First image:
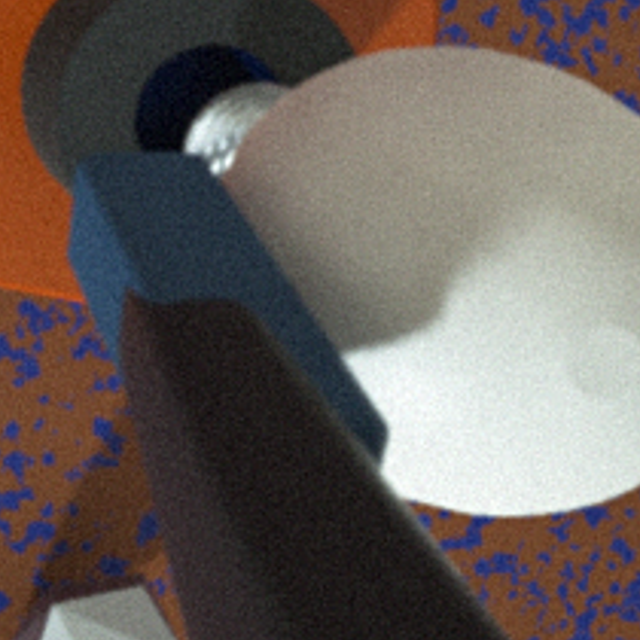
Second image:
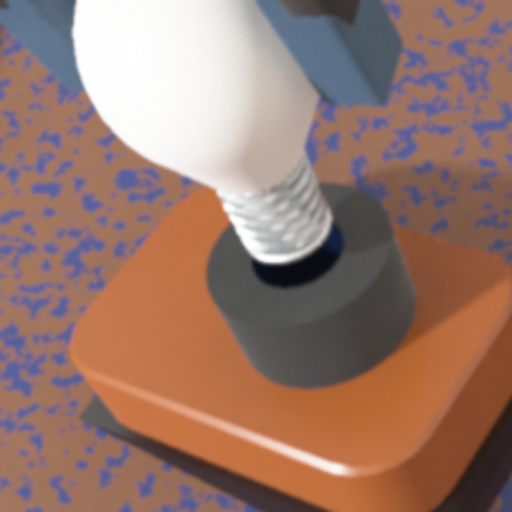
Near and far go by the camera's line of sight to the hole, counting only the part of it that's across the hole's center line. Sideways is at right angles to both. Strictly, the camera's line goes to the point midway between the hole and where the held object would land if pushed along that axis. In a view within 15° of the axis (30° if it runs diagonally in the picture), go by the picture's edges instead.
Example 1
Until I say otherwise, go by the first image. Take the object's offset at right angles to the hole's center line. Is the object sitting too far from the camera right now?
Yes

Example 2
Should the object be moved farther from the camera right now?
No

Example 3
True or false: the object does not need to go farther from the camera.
True
